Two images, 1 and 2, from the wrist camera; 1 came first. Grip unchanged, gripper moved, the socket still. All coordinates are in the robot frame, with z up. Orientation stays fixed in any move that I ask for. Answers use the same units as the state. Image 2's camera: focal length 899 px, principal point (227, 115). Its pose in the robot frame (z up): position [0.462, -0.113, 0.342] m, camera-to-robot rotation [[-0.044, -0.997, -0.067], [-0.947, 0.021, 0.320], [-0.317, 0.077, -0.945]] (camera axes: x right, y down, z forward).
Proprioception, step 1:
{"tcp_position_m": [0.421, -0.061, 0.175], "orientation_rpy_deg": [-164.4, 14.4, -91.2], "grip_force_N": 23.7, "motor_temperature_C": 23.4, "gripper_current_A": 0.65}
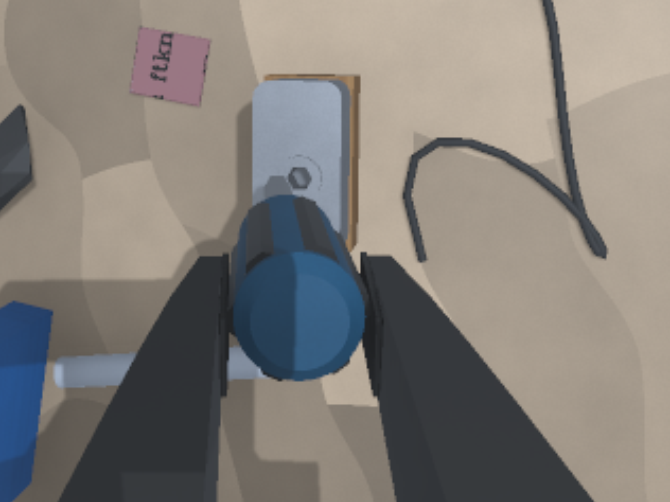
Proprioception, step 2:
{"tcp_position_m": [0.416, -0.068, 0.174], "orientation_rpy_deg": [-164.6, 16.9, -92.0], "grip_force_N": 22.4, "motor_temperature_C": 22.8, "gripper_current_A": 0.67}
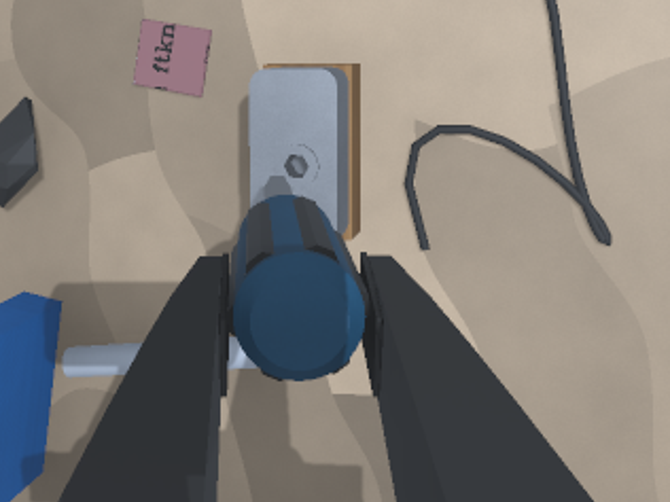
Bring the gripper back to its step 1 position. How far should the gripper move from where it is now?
[0.005, 0.007, 0.001]
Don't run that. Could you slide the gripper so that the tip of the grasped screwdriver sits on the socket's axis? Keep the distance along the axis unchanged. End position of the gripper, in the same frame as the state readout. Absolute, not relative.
[0.420, -0.069, 0.174]
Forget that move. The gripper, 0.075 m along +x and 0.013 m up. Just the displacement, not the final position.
[0.075, 0.000, 0.013]
